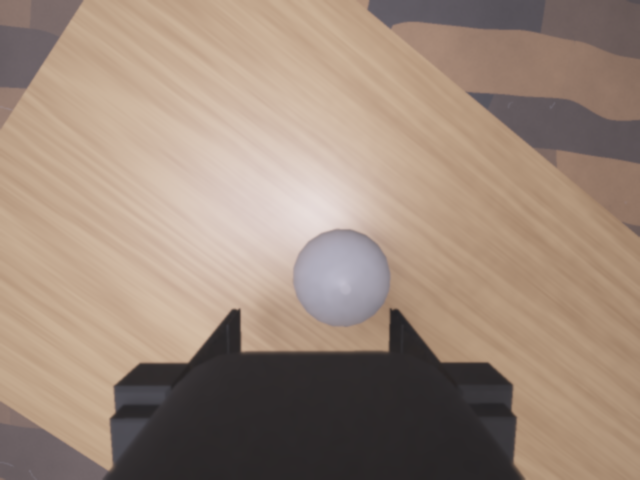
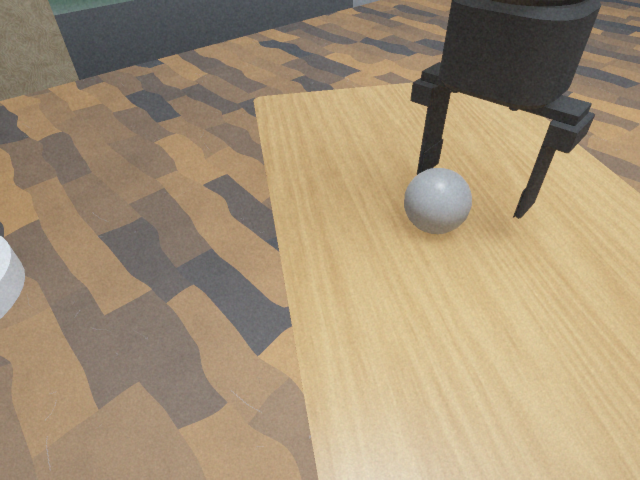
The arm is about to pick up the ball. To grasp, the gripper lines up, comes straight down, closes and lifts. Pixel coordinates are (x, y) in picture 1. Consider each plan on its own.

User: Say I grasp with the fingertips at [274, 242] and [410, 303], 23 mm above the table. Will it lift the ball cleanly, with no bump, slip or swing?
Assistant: Yes.

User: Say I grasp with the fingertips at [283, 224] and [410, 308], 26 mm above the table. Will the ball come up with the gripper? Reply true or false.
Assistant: true

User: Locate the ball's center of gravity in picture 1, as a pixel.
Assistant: [341, 276]

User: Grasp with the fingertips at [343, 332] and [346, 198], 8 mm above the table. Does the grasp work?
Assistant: Yes

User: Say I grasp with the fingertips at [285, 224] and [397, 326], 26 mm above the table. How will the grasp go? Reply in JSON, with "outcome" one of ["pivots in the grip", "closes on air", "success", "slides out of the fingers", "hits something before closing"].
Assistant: {"outcome": "success"}
